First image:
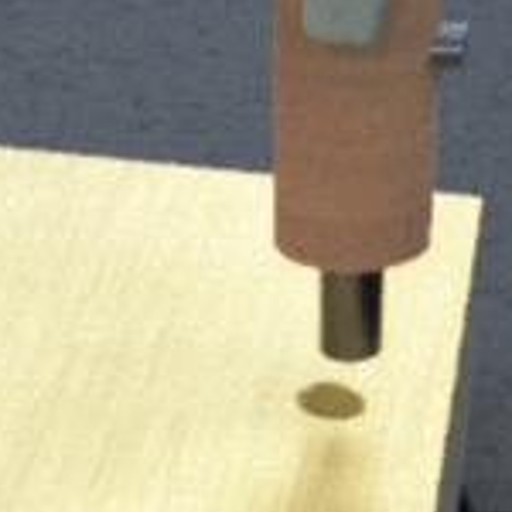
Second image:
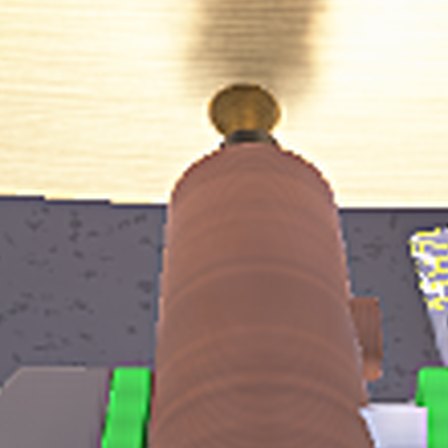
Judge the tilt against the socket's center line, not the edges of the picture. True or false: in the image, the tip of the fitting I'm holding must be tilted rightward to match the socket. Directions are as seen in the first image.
False

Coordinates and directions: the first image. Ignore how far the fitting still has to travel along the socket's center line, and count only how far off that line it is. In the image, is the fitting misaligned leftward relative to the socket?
No

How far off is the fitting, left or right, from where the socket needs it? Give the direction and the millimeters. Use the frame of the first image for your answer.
1.1 mm right

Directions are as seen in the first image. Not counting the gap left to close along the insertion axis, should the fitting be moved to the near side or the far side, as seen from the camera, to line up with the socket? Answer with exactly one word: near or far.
near

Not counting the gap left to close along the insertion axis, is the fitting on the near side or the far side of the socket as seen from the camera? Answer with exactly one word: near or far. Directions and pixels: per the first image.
far

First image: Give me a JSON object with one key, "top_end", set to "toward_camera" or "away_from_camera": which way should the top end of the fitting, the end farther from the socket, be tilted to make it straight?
{"top_end": "toward_camera"}

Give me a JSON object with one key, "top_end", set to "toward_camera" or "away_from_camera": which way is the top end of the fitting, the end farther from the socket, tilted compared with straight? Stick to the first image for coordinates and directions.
{"top_end": "away_from_camera"}
